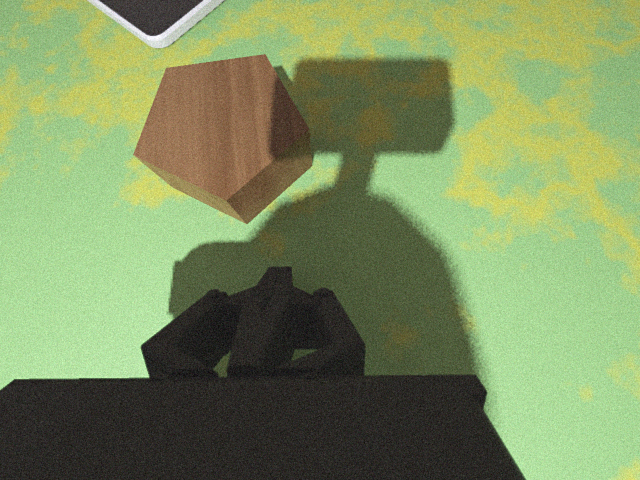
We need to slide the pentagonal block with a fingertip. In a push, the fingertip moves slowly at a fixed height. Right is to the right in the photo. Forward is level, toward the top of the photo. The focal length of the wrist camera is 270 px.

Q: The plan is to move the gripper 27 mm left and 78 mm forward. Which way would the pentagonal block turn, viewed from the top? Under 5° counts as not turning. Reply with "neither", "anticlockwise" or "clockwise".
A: neither
